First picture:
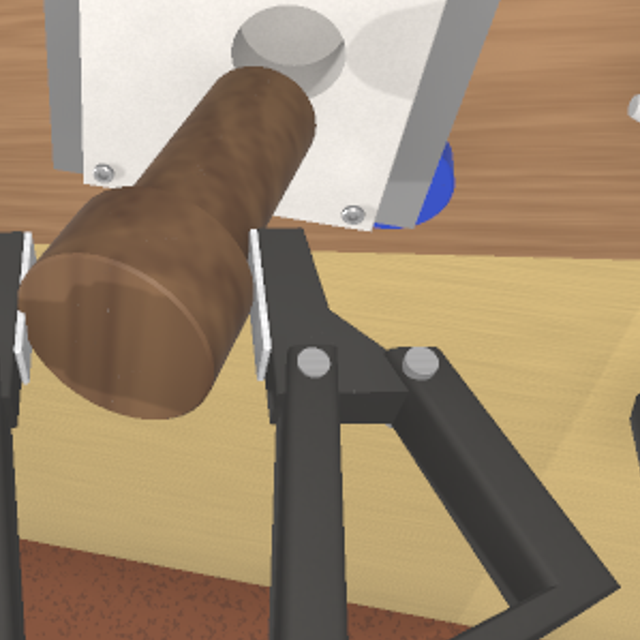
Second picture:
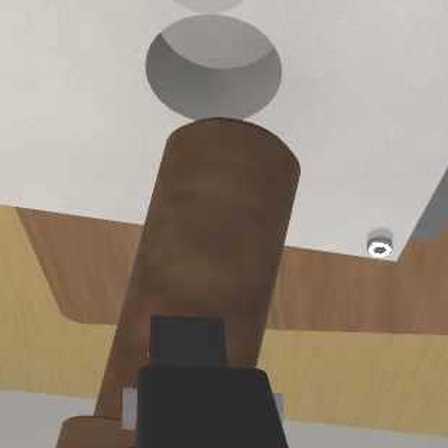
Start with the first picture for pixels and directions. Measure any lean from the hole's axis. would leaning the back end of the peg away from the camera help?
yes
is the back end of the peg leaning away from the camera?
no
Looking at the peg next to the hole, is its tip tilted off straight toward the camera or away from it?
Its tip is tilted off away from the camera.
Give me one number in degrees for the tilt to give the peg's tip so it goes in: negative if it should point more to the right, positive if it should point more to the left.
+13°
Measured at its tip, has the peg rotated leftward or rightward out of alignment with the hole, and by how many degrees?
Rightward, 13°
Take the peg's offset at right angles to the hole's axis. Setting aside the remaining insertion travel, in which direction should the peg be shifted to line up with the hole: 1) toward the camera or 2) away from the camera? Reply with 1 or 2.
1
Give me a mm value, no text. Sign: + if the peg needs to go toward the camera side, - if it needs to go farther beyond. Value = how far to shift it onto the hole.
5
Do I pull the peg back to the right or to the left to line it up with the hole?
right
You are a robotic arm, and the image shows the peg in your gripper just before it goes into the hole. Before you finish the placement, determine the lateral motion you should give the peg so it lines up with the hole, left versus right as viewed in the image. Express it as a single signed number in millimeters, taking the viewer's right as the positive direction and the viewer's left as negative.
+3 mm
